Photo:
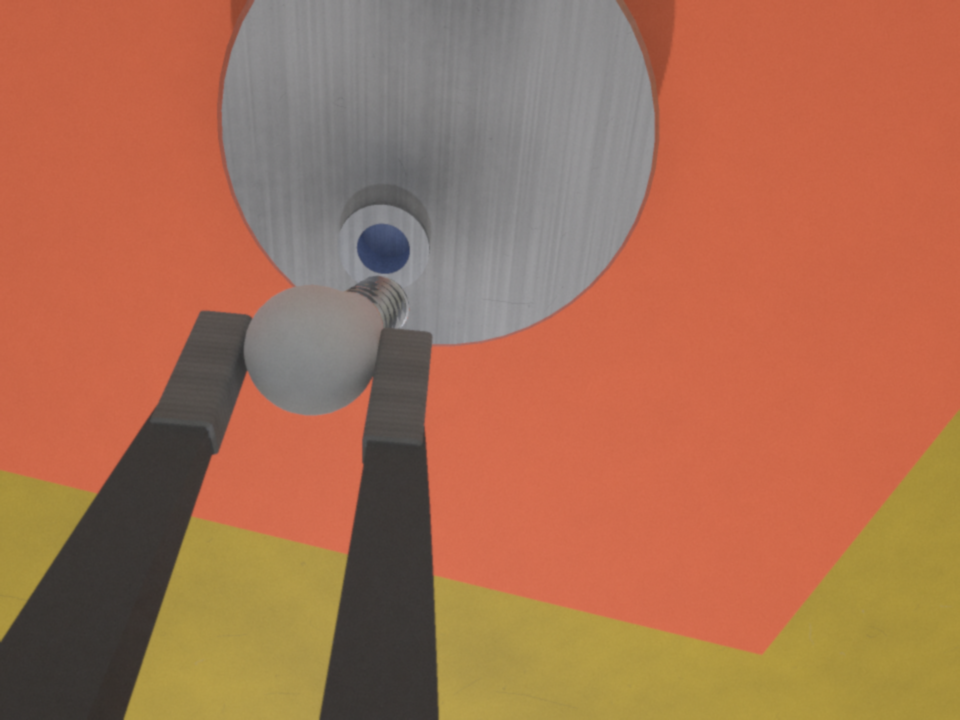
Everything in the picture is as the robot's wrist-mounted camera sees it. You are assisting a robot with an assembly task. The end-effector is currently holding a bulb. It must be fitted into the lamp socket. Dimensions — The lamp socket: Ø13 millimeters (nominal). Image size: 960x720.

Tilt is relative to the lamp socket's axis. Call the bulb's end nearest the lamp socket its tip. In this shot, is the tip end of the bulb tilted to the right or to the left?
It's tilted to the right.

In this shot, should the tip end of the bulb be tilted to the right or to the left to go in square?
It should be tilted to the left.

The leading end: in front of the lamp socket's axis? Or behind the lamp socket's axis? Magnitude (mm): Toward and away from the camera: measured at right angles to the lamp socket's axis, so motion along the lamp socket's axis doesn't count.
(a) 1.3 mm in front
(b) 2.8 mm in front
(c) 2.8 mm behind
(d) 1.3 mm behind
b

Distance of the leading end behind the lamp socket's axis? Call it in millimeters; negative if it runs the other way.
-2.8

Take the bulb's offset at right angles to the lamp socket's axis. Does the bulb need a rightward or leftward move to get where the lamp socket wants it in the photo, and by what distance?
Leftward, 3.1 mm

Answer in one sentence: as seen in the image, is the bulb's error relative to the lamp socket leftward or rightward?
Its error is rightward.
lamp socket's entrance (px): (383, 249)
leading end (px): (383, 303)
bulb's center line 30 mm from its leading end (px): (297, 360)
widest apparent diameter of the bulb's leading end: 59 px
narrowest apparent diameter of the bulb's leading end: 48 px
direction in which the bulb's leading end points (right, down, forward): [0.34, -0.37, 0.86]
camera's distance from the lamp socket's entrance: 17.5 cm
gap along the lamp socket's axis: 35.3 mm
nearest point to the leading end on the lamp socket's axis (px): (365, 311)
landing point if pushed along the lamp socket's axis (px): (398, 242)
